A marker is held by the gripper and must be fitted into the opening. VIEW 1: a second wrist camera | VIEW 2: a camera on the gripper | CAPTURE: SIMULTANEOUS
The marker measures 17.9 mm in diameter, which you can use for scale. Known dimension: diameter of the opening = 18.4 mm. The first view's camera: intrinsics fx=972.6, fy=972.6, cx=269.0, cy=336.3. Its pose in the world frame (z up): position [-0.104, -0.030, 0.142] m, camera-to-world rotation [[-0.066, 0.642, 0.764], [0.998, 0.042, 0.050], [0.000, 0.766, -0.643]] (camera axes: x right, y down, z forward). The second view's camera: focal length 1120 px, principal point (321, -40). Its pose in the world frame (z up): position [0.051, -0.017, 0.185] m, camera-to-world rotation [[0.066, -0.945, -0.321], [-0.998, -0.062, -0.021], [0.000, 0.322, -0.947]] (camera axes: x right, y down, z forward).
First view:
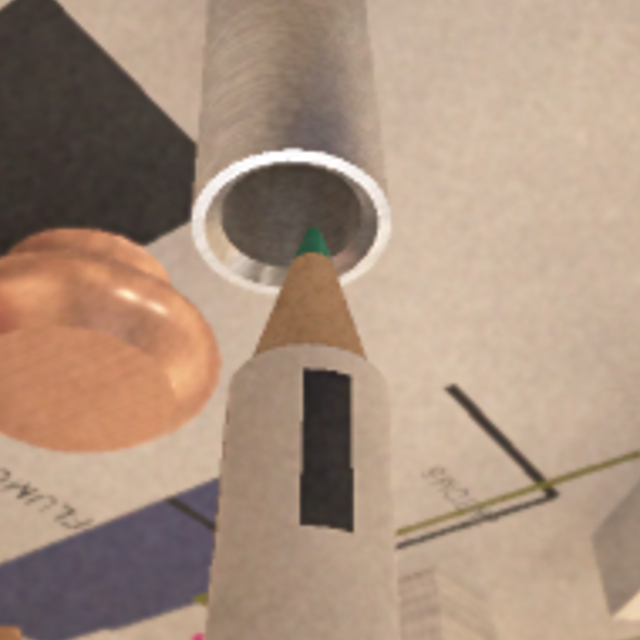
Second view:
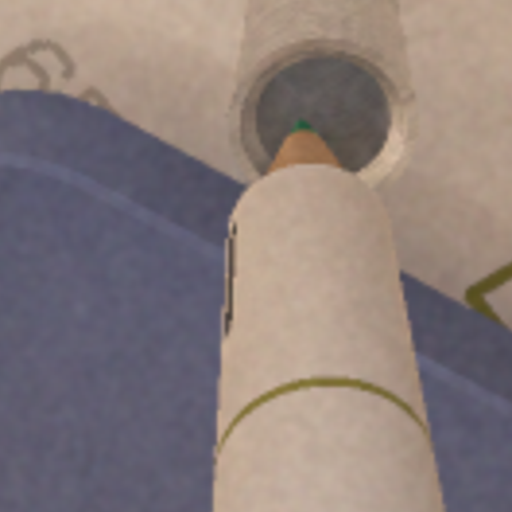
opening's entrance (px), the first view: (291, 228)
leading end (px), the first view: (313, 231)
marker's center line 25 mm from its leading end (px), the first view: (309, 387)
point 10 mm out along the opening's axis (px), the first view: (292, 286)
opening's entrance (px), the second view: (323, 127)
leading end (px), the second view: (302, 125)
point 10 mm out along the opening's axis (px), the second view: (323, 164)
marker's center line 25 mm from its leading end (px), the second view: (308, 230)
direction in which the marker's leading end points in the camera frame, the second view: [-0.05, -0.32, 0.94]
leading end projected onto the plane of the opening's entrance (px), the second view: (302, 125)
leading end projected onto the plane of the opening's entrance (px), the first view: (313, 230)

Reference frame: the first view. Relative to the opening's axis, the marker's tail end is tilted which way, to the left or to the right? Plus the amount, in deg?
2.7 degrees left
